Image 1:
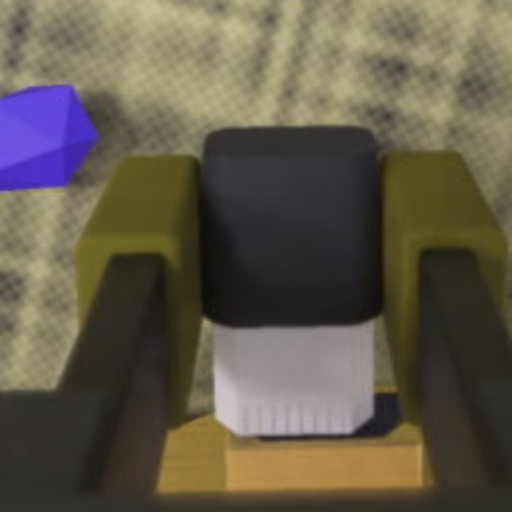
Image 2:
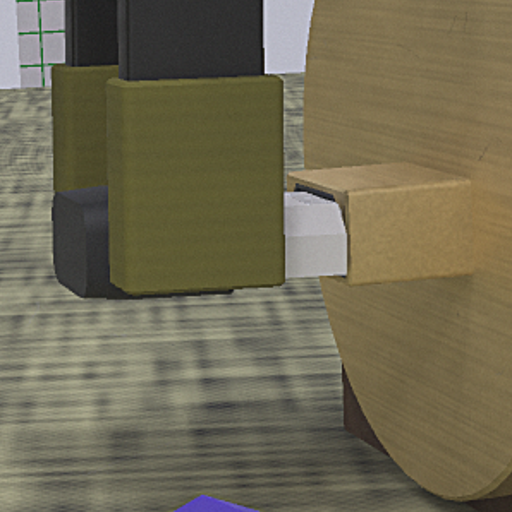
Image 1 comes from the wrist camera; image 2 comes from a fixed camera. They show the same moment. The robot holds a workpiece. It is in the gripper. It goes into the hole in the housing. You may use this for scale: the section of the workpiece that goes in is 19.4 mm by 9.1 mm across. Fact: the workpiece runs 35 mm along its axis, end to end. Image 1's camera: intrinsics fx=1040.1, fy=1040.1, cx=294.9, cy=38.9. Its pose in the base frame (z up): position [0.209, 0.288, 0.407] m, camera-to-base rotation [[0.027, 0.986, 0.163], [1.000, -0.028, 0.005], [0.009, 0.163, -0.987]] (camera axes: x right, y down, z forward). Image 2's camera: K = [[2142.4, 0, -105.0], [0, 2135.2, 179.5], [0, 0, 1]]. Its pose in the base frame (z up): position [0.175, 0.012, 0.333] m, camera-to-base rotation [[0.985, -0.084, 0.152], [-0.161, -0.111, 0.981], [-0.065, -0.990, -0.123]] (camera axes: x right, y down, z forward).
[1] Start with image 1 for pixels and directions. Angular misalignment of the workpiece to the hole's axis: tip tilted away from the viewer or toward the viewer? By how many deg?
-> 2° away
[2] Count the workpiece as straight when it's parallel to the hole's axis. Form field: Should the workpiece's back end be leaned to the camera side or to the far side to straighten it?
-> The back end should be leaned 2° to the far side.
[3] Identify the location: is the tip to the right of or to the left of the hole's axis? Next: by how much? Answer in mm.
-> 3 mm left
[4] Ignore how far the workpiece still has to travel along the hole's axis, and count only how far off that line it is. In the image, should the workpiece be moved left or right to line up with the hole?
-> Right
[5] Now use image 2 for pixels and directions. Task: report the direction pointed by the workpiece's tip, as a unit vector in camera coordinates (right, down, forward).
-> [0.99, -0.05, 0.14]
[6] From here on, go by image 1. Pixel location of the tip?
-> (294, 414)
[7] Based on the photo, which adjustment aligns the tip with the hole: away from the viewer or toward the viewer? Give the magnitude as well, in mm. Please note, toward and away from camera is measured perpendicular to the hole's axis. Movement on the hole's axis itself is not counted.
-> 0 mm
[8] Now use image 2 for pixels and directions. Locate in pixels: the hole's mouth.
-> (316, 227)
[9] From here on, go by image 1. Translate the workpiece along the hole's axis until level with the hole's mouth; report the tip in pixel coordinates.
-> (294, 417)
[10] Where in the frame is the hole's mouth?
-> (322, 416)
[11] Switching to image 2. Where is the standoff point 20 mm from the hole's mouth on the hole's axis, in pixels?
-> (175, 240)
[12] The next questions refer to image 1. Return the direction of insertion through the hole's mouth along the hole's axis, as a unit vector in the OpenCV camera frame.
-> [0.03, 0.99, 0.16]
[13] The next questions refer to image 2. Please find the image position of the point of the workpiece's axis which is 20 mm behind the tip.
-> (179, 238)
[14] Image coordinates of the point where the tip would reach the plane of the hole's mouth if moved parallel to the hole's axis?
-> (324, 230)
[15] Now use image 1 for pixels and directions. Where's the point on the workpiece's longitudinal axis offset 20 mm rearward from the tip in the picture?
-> (291, 263)
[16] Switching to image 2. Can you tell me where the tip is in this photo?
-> (322, 230)
